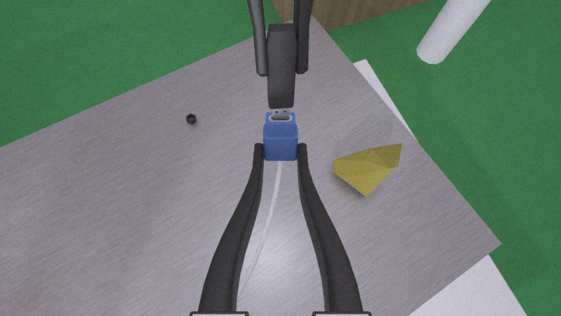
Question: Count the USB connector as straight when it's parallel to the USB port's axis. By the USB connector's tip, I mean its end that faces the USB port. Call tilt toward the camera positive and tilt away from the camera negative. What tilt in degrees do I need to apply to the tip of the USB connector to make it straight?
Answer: +5°
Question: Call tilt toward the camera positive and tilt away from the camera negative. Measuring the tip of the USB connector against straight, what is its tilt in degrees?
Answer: -5°
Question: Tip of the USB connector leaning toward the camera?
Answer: No
